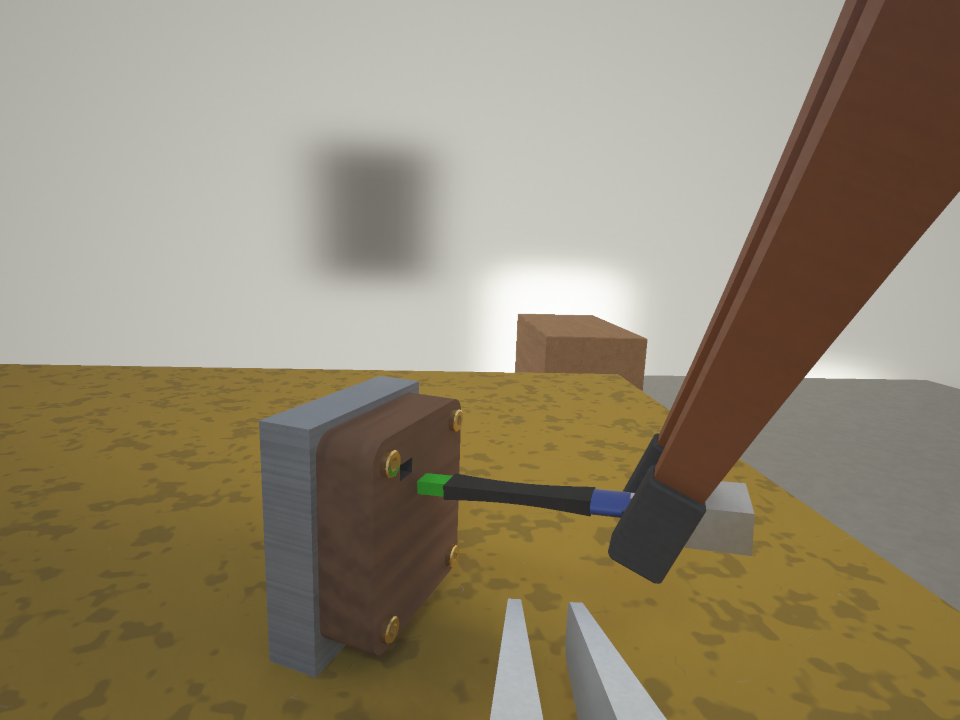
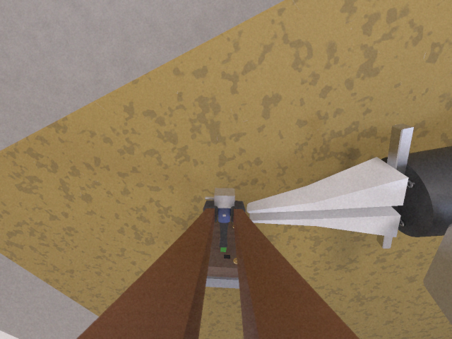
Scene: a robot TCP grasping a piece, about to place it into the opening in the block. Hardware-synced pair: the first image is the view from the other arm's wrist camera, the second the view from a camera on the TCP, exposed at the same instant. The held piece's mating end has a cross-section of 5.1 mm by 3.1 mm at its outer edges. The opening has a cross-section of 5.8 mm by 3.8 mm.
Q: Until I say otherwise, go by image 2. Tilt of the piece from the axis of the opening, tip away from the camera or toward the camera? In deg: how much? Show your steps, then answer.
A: If it were straight, the piece would be seen about 37° from end-on
It's seen about 32° from end-on
Its back end leans 37 - 32 = 5° toward the camera, so its tip points away from the camera
So: away, 5 degrees

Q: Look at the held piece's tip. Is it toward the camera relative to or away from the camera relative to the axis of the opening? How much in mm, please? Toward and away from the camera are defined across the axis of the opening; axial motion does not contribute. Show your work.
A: Image 2: tip at [223, 250], opening at [227, 256]
Image 1: tip at [421, 483], opening at [406, 469]
Let g be the gap along the axis, d the offset away from image 2's camera, and s the offset to the right in image 2
s ≈ -4.0 mm
In image 2 it looks 4.7 mm out along the axis: 0.58 g + 0.82 d + 0.02 s = 4.7
In image 1 it looks 4.3 mm out along the axis: 0.9 g + 0.16 d - 0.41 s = 4.3
Solving: g = 2.2 mm, d = 4.3 mm
So: away, 4.3 mm

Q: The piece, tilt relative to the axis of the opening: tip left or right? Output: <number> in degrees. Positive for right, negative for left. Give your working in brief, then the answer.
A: Tip at [223, 250]
50 mm back along its center line: [224, 211]
If it were straight, that would be at [227, 208]
The difference has a component of 2.4 px left
At about 1.28 px/mm, that's 2.4 / 1.28 = 1.9 mm
Its back end leans asin(1.9 / 50) = 2° that way, so its tip points right
So: 2
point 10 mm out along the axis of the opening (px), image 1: [445, 476]
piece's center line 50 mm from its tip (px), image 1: [642, 506]
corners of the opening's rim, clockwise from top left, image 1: [399, 465], [412, 457], [412, 472], [399, 481]
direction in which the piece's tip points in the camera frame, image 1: [-0.94, -0.02, 0.33]
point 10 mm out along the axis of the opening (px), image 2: [227, 249]
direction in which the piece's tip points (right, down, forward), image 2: [-0.02, 0.85, 0.53]
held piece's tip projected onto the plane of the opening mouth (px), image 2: [223, 252]
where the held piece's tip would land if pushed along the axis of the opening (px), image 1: [413, 481]

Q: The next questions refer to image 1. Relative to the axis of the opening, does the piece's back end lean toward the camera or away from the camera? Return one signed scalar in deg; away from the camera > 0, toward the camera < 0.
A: 0
